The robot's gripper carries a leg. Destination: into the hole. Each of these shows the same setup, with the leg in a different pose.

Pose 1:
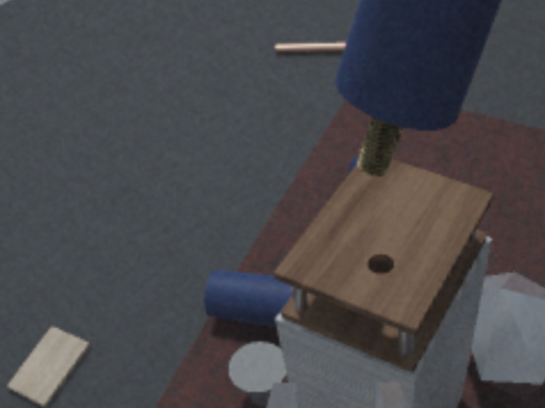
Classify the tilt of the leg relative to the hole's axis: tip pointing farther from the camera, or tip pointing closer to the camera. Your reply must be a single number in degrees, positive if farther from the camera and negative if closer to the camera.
-7.5

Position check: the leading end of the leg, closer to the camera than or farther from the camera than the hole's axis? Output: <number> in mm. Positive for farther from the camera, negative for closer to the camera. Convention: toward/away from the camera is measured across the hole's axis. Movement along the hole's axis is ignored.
-20

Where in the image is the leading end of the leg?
(372, 167)

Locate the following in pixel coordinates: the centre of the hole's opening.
(380, 263)

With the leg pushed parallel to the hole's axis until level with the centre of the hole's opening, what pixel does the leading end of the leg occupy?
(373, 312)

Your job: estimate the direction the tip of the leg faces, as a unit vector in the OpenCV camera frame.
[-0.24, 0.65, 0.72]

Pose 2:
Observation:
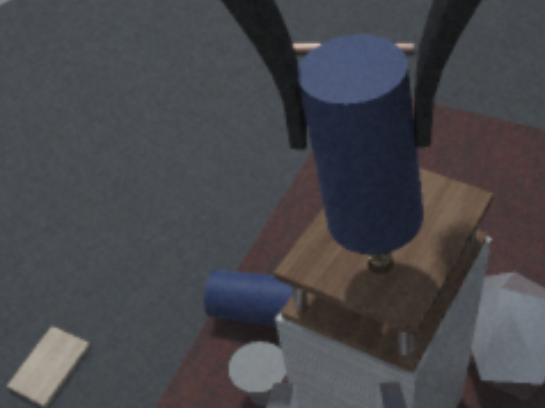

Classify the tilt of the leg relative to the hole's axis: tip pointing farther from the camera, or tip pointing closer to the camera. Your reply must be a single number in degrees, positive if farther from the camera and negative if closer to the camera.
+5.6

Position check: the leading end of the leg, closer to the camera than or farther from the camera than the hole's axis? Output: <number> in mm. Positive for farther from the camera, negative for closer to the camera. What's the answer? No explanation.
+1

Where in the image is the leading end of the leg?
(381, 256)

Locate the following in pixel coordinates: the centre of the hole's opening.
(380, 263)

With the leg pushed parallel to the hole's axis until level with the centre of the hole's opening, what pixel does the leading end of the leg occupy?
(381, 260)

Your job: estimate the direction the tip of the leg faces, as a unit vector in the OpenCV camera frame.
[0.14, 0.49, 0.86]

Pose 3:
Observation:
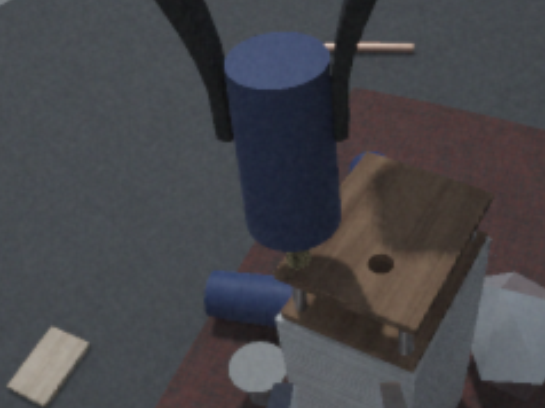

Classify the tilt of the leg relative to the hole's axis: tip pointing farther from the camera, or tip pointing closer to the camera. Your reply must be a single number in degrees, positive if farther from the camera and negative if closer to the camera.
+0.8

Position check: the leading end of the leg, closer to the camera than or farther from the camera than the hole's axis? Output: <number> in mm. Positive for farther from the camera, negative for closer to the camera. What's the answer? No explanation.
+4

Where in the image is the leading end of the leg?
(298, 260)

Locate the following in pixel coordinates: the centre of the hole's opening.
(380, 263)

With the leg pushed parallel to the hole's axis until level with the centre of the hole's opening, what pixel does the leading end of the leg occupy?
(298, 261)

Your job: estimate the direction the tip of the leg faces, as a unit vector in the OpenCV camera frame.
[0.03, 0.56, 0.83]

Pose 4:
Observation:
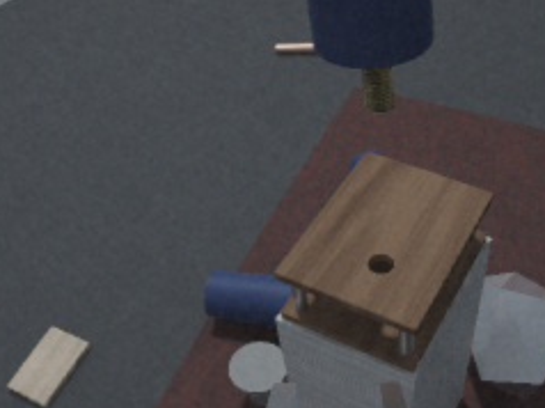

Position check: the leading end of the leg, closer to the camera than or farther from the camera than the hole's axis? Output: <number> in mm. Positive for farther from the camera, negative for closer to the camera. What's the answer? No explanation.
0

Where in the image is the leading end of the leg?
(380, 105)

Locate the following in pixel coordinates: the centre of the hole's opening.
(380, 263)

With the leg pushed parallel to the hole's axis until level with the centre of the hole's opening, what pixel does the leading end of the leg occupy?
(380, 264)

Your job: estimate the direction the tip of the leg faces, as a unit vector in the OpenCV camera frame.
[0.12, 0.57, 0.81]

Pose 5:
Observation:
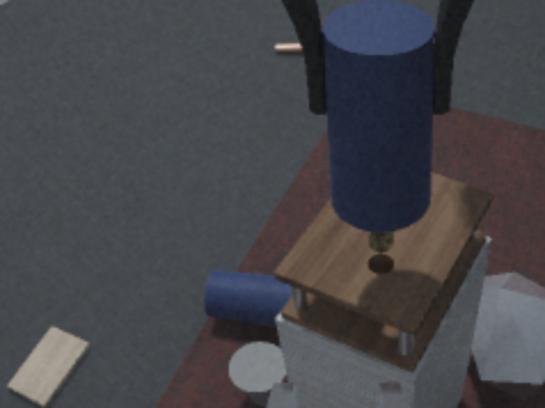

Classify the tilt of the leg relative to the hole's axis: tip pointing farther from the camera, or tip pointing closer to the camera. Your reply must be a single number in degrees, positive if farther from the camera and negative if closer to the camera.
+0.4

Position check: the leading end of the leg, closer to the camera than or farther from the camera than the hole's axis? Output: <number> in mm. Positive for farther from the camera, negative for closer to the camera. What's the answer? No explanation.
0

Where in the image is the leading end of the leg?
(381, 244)

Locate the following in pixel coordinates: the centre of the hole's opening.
(380, 263)

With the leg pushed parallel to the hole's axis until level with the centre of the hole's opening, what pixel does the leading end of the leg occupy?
(381, 264)

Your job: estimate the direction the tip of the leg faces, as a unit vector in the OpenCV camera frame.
[0.05, 0.57, 0.82]

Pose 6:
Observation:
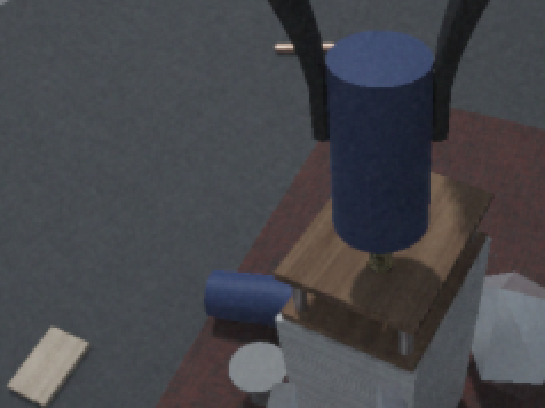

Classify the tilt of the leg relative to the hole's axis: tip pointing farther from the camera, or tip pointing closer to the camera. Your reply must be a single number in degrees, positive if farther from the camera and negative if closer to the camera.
0.0

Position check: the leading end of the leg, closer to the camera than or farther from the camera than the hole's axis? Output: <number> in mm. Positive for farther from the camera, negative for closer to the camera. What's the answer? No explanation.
0

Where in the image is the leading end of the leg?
(380, 263)

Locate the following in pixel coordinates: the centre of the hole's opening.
(380, 263)

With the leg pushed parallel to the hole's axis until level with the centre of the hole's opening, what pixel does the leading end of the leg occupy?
(380, 263)

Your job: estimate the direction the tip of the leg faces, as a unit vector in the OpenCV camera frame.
[0.05, 0.57, 0.82]

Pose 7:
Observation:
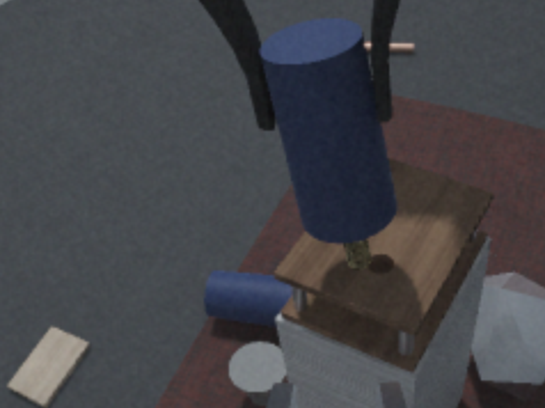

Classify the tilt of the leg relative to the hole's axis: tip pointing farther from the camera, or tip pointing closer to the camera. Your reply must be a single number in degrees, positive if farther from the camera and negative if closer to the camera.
-6.4

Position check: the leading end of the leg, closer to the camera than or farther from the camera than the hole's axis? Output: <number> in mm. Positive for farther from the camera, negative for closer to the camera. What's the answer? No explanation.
-1

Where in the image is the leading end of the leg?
(360, 262)

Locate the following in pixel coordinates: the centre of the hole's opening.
(380, 263)

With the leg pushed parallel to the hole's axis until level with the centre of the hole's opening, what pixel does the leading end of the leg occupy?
(360, 267)

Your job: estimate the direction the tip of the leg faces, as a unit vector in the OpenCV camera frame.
[0.18, 0.65, 0.74]

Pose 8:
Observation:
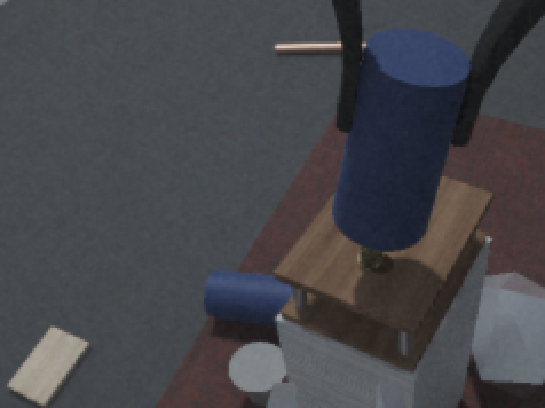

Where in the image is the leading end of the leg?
(369, 261)

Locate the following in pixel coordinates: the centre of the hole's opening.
(380, 263)

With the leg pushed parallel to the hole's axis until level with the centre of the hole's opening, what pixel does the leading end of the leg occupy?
(369, 263)

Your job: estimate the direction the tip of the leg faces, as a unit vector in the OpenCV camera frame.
[-0.12, 0.57, 0.81]
